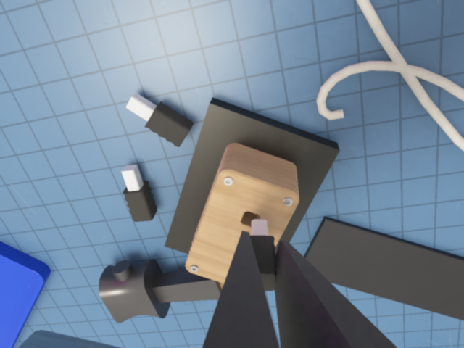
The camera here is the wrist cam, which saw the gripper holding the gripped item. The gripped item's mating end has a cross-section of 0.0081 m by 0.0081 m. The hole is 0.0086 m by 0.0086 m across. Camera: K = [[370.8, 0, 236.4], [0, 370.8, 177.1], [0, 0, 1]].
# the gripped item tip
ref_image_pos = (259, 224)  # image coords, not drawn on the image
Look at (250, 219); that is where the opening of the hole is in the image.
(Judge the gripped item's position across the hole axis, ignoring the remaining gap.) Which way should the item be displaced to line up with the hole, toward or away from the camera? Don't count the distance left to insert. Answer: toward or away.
toward
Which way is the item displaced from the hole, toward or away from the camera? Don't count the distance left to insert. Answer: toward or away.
away
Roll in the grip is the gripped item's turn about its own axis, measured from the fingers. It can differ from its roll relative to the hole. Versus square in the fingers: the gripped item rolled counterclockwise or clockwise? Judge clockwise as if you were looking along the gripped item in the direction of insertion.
counterclockwise
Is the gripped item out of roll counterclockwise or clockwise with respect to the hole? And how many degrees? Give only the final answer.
20° counterclockwise
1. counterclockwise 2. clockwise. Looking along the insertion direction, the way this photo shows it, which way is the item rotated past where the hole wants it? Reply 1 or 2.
1
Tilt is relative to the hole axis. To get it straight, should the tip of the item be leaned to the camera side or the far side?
Lean it 8° to the far side.
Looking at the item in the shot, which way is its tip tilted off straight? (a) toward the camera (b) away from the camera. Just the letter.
a
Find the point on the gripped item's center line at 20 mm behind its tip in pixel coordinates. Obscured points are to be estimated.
(259, 255)
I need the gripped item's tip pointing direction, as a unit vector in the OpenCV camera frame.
[0.03, -0.62, 0.79]
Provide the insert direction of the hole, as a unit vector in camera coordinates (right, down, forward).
[0.10, -0.50, 0.86]
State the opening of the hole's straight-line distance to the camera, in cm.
19.0 cm
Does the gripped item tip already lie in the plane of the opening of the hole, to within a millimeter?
yes
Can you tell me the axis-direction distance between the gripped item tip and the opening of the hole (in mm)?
0.9
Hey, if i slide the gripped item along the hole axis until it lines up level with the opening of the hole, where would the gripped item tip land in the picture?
(259, 223)
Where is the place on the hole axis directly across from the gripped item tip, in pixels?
(250, 220)
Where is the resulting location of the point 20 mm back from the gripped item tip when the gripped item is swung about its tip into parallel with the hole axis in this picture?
(257, 251)
